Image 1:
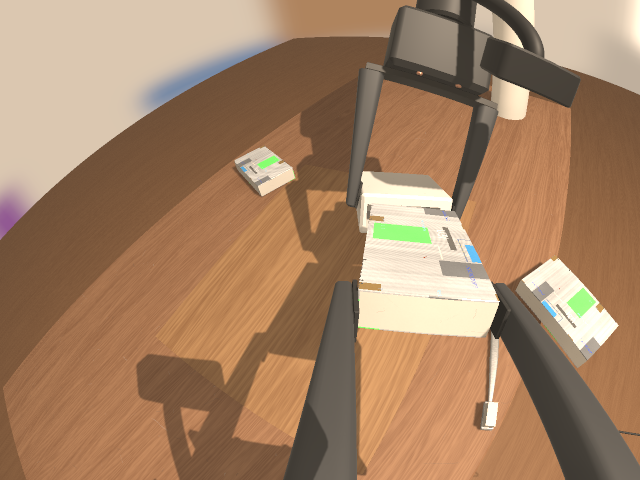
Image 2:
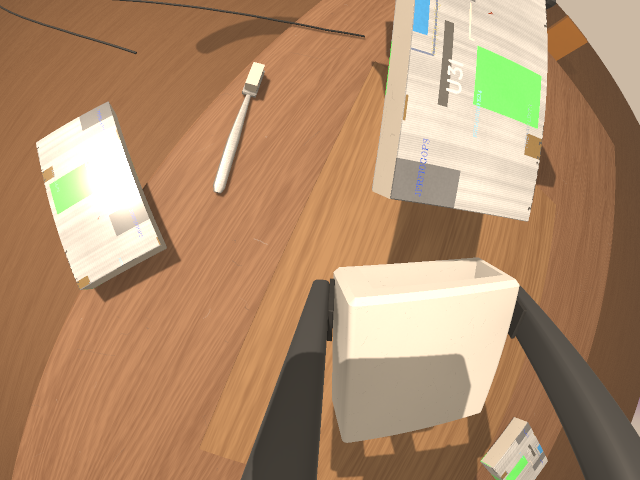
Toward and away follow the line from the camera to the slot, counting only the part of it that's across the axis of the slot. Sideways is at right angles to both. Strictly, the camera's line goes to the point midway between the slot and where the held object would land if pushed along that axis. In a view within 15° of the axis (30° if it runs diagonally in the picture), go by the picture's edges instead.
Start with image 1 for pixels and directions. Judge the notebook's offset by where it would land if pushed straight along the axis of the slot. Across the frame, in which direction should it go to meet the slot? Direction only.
left
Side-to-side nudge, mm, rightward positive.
-5 mm
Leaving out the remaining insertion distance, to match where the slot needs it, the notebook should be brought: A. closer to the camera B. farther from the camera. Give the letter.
B
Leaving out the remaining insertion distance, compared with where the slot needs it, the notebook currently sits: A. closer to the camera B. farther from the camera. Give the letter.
A
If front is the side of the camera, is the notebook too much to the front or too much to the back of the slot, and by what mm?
Too much to the front, 9 mm.
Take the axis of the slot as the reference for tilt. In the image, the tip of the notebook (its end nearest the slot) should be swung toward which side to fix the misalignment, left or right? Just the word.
left
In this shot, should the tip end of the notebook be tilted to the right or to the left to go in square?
It should be tilted to the left.
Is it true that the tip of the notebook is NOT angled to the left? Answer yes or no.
yes
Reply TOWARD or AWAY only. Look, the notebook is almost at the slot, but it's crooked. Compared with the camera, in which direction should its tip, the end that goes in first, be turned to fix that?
TOWARD
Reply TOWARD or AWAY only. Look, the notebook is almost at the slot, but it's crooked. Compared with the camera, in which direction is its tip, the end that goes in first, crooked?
AWAY
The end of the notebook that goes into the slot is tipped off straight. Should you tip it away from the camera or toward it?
toward
